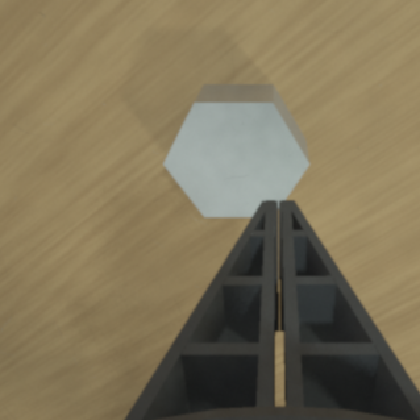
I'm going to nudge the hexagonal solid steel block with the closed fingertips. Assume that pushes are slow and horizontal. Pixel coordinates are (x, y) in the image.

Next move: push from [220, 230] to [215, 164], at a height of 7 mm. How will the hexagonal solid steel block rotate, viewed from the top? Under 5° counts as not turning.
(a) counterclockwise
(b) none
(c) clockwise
c
